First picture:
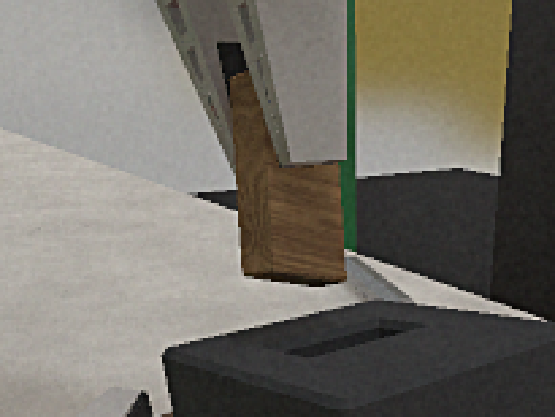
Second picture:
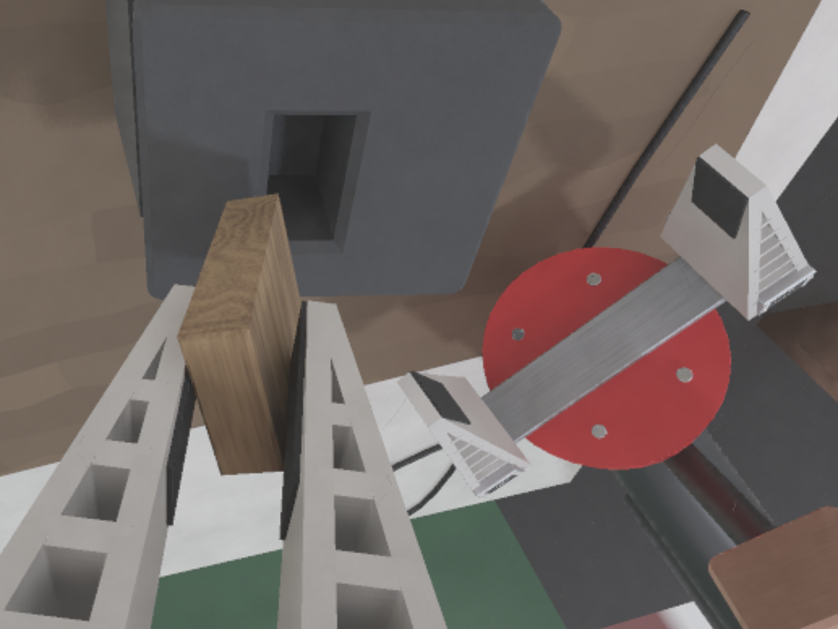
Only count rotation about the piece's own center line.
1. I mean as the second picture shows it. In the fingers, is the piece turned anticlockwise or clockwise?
anticlockwise
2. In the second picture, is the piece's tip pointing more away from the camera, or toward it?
away
